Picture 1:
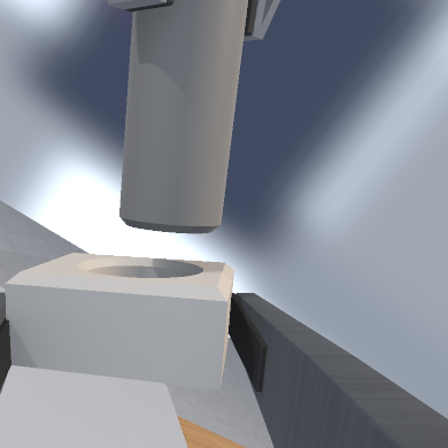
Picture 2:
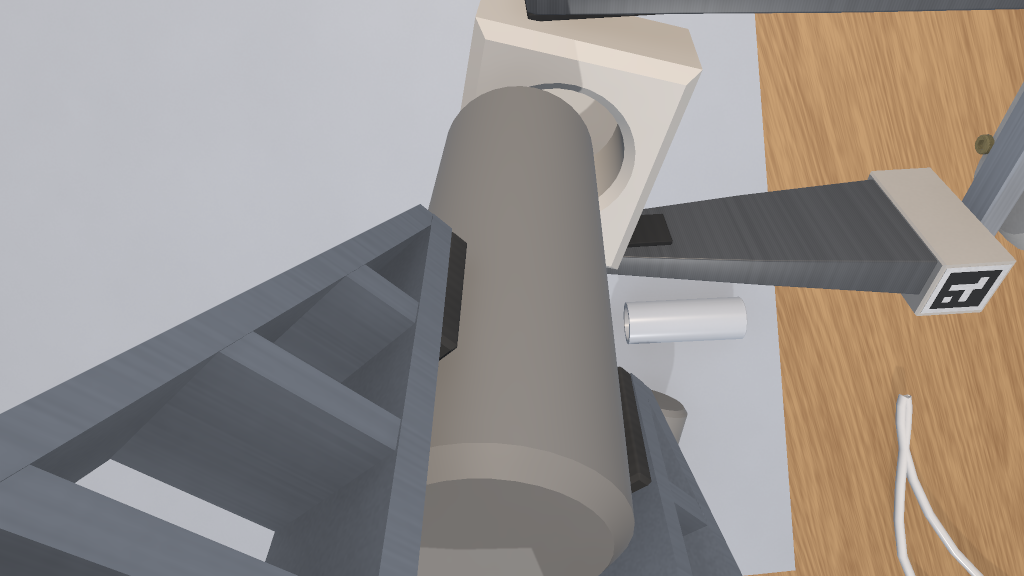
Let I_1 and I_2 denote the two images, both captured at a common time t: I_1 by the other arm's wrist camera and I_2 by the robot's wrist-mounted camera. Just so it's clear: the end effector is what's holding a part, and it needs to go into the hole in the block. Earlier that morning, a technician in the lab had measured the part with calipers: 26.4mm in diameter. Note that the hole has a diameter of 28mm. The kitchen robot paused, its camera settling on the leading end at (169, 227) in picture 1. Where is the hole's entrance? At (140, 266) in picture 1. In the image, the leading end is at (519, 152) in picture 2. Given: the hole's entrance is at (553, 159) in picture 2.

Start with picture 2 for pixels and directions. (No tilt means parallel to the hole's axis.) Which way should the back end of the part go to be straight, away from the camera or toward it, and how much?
Away from the camera, 2 degrees.
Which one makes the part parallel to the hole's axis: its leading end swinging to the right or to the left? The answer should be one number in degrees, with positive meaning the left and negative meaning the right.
-1
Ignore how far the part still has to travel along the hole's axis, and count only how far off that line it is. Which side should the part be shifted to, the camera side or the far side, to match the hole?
The far side, 7 mm.
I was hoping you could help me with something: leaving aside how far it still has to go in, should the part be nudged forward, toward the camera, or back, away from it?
back
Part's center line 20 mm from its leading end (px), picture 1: (176, 147)
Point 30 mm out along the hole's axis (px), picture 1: (145, 142)
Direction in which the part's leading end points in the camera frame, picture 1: [-0.07, 0.96, 0.27]
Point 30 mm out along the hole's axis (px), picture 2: (549, 256)
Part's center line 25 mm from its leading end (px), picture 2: (513, 232)
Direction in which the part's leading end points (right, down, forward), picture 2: [0.04, -0.65, 0.76]
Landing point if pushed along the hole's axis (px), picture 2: (522, 126)
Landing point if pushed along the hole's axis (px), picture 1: (167, 263)
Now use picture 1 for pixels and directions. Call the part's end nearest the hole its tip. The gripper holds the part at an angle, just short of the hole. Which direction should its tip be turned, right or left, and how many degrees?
Right, 2 degrees
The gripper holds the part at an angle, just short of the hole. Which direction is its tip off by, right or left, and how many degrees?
Left, 2 degrees
